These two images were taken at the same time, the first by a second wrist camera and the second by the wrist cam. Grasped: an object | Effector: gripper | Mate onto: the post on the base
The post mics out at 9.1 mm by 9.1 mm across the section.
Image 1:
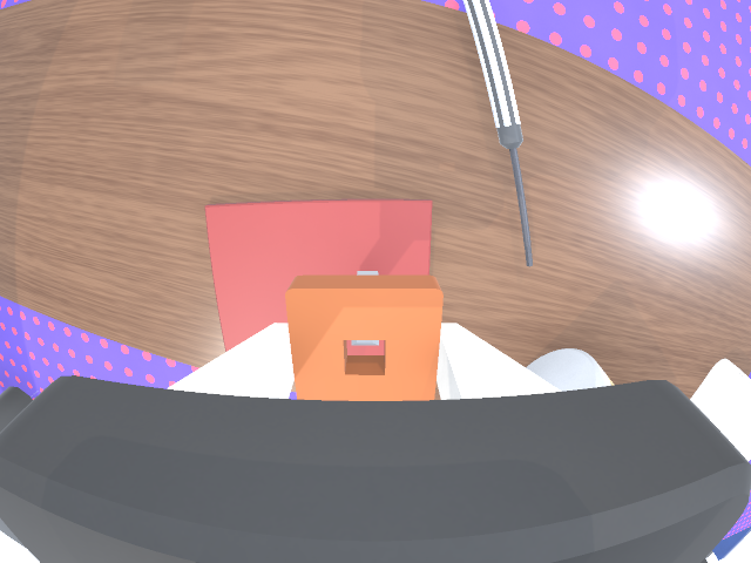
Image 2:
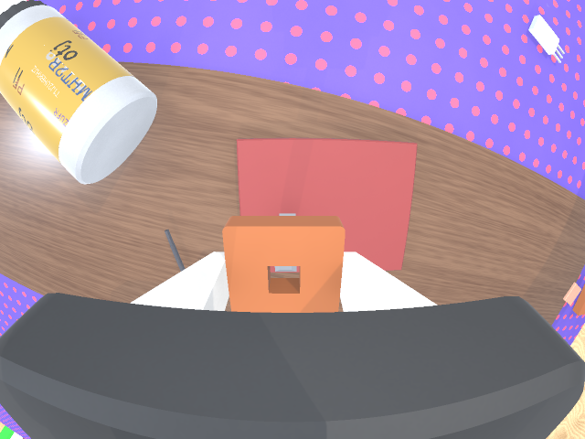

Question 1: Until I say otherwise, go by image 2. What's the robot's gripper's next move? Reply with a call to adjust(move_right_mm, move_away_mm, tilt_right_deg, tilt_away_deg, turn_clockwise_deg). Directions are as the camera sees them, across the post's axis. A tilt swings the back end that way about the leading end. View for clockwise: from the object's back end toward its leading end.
adjust(0.3, 0.3, 0, 0, 0)
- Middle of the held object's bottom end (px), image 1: (365,339)
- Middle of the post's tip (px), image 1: (364,336)
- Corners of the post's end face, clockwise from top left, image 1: (356,328), (372,328), (372,342), (357,342)
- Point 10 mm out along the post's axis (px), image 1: (363,352)
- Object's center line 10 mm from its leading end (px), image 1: (364,355)
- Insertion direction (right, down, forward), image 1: [0.00, -0.34, 0.94]
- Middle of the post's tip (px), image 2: (285,264)
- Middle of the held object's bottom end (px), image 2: (284,265)
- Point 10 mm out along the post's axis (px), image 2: (284,277)
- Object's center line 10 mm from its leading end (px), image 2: (284,278)
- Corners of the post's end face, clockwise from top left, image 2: (279,259), (291,259), (291,269), (279,269)
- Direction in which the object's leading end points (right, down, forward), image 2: [0.00, -0.34, 0.94]
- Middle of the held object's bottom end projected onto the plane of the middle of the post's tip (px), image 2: (284,263)
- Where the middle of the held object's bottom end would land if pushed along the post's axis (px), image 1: (365,337)
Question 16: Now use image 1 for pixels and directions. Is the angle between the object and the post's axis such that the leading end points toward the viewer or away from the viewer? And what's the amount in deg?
0°
